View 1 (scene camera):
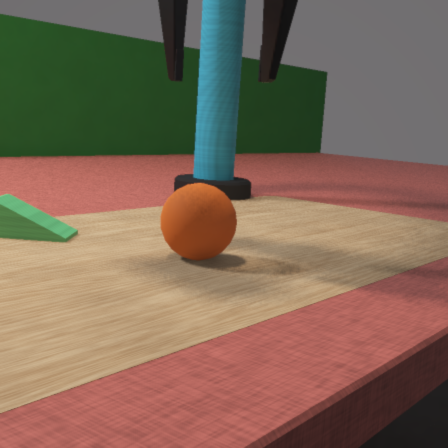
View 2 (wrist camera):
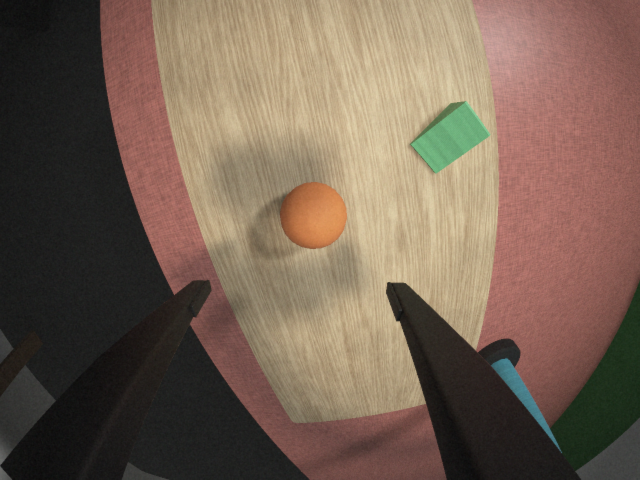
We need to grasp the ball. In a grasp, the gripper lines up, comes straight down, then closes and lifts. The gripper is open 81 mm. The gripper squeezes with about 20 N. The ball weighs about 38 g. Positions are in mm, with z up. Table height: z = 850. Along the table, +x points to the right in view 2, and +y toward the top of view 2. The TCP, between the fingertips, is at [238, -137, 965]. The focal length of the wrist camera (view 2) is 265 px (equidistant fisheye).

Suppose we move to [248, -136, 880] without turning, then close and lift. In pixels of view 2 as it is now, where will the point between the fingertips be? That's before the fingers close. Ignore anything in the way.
[319, 221]

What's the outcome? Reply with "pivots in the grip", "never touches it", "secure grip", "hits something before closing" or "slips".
secure grip
